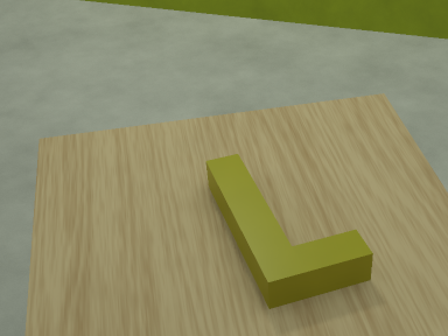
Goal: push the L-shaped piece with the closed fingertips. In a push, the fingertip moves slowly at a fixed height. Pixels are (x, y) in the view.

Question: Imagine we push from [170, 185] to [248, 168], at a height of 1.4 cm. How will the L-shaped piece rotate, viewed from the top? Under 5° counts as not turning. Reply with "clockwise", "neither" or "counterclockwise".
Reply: clockwise
